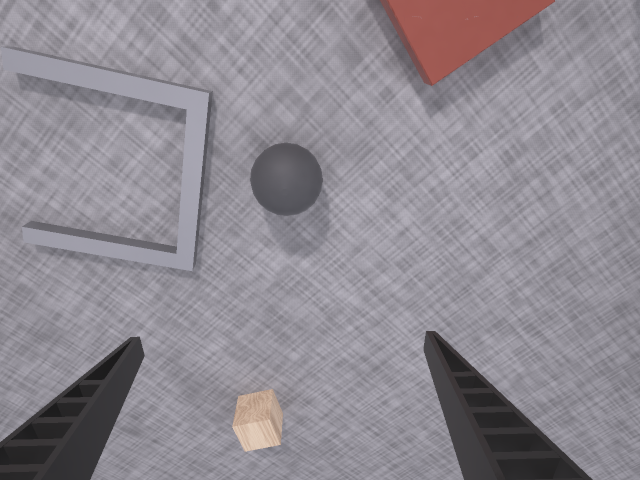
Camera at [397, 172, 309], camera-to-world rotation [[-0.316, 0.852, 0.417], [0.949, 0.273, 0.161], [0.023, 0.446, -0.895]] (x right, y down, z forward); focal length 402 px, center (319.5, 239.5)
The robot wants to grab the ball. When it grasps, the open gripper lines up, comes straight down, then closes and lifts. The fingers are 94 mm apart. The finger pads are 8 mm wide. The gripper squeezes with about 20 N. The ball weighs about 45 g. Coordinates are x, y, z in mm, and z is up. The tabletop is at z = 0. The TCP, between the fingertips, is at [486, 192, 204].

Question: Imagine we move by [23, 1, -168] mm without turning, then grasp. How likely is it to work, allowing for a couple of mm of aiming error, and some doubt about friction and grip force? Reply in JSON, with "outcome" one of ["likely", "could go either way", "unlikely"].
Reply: {"outcome": "unlikely"}

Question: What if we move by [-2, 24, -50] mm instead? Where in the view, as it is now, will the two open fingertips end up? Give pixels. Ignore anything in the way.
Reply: [238, 279] and [446, 275]

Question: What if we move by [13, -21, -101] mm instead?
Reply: [168, 231] and [336, 229]

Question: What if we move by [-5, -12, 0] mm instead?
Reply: [107, 327] and [398, 321]

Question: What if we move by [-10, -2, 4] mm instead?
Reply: [135, 329] and [435, 323]

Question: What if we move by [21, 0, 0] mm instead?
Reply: [134, 390] and [399, 384]

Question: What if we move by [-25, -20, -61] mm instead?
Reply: [154, 197] and [371, 194]

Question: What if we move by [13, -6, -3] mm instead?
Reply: [122, 364] and [392, 358]

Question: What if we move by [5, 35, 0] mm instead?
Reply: [243, 379] and [509, 373]
